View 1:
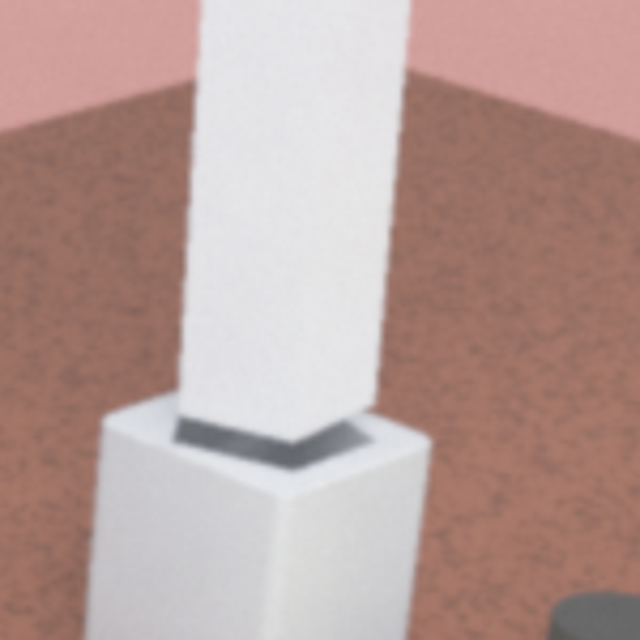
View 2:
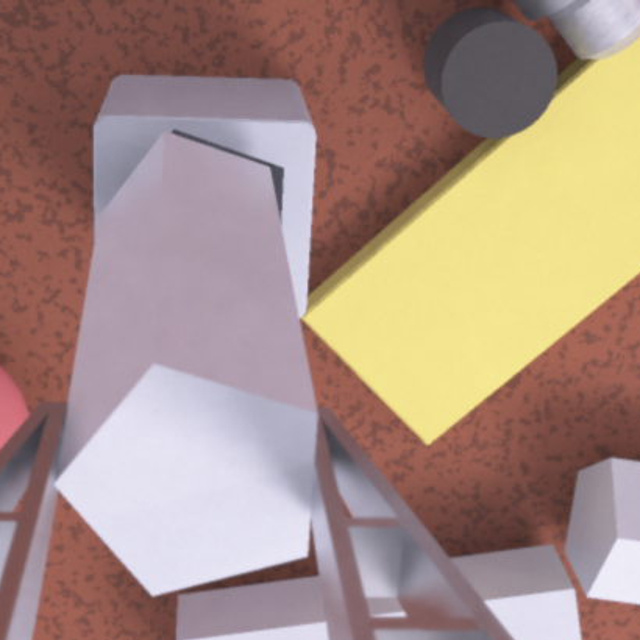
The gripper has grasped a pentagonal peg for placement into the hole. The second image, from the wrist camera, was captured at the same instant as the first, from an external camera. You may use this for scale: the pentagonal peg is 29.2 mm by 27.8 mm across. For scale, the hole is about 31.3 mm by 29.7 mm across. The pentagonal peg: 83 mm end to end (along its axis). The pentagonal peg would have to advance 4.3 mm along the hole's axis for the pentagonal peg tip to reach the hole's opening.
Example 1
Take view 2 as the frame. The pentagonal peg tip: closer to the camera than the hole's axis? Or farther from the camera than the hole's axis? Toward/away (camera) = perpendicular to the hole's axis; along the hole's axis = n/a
Closer

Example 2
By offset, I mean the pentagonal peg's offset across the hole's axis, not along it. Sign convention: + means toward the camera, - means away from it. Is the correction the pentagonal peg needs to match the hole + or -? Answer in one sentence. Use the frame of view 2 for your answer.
The correction is -.

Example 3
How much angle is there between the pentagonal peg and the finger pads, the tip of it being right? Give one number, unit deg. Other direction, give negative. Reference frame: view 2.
-1

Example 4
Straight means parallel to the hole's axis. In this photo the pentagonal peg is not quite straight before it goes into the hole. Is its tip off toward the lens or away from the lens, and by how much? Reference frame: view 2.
Toward the lens, 4°

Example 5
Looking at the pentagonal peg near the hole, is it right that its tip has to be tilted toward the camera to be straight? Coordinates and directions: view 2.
No

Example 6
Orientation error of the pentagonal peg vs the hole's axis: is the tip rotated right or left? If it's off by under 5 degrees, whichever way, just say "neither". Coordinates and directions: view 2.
neither

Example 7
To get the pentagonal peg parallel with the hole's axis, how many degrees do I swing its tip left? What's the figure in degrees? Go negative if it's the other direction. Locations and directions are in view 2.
-1

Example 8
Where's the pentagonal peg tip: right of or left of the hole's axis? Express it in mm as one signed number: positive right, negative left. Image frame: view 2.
-2

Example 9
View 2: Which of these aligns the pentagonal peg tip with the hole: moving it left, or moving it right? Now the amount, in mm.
2 mm right

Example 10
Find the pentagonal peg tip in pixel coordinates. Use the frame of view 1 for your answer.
(269,395)

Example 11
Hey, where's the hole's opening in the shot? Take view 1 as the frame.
(267,429)

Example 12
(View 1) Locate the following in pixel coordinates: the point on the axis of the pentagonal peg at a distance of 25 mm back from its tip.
(280,235)

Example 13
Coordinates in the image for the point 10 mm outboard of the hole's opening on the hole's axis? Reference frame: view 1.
(273,364)

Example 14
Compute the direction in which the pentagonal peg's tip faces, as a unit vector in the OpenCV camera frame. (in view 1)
[-0.03, 0.82, 0.57]

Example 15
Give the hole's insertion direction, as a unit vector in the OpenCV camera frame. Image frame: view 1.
[-0.07, 0.86, 0.51]

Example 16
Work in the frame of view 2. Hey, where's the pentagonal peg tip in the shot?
(192,218)

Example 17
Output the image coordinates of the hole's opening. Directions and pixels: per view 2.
(202,222)

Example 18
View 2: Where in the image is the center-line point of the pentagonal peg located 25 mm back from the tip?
(193,276)

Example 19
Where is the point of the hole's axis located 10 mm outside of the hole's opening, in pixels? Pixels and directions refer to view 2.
(202,239)

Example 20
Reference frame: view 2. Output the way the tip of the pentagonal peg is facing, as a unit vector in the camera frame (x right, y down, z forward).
[-0.03, -0.46, 0.89]

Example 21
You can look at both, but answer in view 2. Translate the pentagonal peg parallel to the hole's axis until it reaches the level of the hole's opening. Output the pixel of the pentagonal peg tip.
(192,211)

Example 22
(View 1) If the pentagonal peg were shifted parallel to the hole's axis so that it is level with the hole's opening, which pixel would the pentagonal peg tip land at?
(266,422)

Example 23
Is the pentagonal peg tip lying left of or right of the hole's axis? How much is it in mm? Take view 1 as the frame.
0 mm

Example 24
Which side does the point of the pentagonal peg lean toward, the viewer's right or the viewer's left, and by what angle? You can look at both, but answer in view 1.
The viewer's right, 2°

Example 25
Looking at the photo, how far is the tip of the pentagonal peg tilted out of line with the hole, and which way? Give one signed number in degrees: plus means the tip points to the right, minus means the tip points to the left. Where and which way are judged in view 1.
2°
